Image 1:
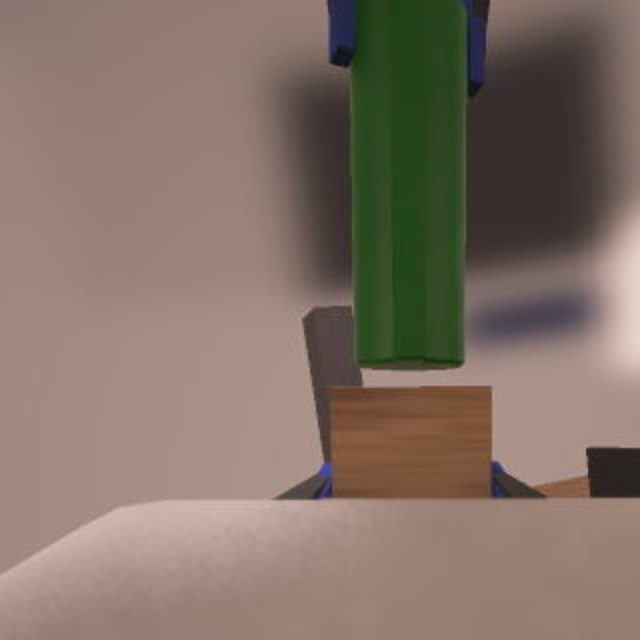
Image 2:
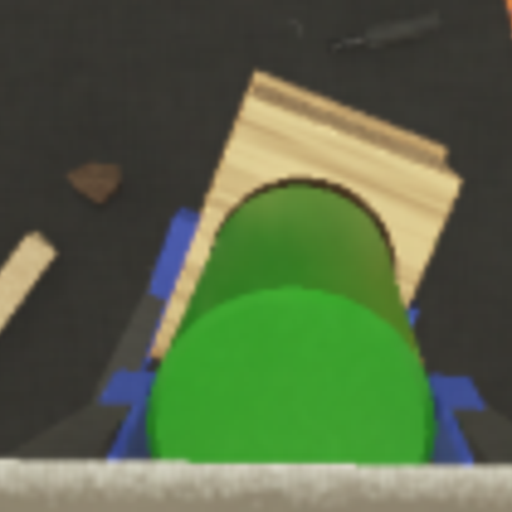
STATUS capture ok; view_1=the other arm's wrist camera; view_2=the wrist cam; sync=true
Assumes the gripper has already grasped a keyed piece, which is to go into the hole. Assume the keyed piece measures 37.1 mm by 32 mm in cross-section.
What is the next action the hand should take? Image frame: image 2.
It's lined up and straight, so slide it straight in.
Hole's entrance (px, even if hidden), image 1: (411, 390)
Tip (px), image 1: (409, 367)
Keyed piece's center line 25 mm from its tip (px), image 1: (409, 278)
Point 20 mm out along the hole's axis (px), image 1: (411, 319)
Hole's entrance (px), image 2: (302, 270)
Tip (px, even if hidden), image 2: (299, 276)
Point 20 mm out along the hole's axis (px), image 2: (301, 292)
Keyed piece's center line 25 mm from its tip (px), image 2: (297, 305)
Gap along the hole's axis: 7 mm
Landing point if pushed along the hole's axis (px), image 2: (299, 269)
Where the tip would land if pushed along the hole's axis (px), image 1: (409, 390)

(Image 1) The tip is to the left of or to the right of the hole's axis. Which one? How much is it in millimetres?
0 mm
